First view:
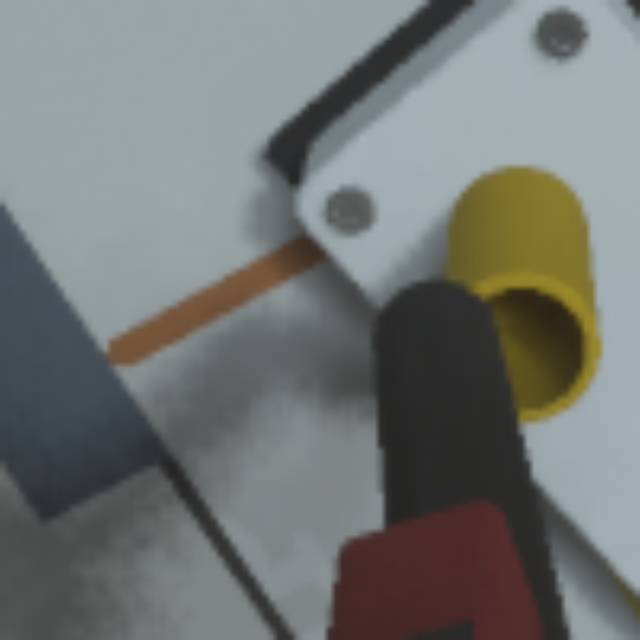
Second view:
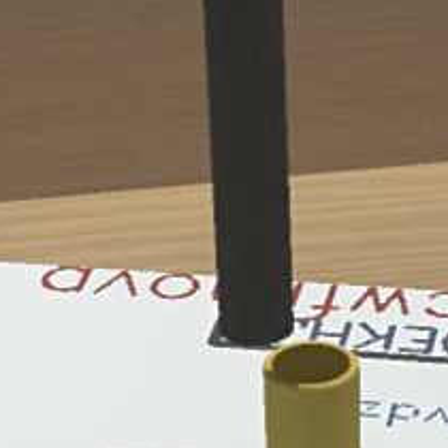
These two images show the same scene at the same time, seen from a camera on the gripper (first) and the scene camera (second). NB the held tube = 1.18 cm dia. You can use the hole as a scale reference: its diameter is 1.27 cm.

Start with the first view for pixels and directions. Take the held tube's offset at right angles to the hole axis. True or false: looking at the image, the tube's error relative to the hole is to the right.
False
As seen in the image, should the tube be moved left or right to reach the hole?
Right
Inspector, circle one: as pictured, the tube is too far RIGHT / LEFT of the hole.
Left
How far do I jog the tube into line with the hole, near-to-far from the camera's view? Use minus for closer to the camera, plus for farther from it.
+4 mm
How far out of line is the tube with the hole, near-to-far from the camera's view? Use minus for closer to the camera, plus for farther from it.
-4 mm
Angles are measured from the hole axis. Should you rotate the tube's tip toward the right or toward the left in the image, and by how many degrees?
Toward the right, 4°
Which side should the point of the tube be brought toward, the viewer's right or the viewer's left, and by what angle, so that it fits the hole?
The viewer's right, 4°
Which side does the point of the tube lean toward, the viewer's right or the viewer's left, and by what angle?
The viewer's left, 4°
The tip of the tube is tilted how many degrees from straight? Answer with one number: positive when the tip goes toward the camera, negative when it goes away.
-4°
